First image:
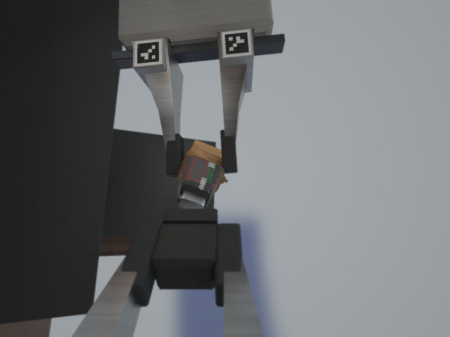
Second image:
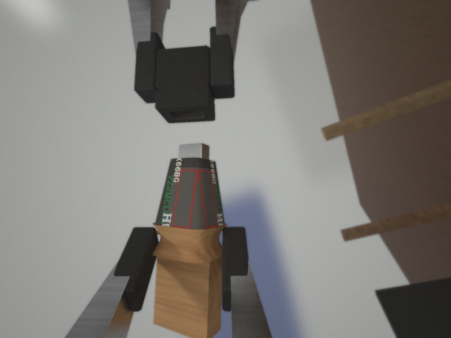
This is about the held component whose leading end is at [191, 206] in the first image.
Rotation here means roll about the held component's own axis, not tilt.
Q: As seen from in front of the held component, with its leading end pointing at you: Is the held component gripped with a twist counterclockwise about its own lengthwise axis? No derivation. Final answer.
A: no
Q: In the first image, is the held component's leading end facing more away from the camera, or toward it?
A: toward
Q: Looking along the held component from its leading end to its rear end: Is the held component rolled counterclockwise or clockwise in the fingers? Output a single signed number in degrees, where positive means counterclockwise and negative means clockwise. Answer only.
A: -27
